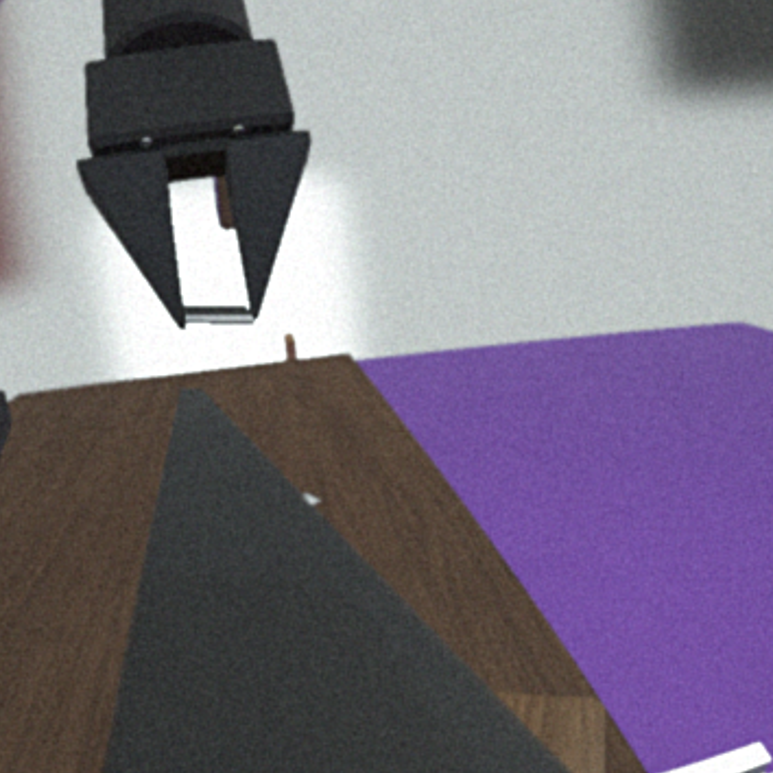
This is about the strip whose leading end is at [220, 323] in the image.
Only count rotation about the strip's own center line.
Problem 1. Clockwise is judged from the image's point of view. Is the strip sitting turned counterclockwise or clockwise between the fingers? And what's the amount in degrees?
Clockwise, 8.7°
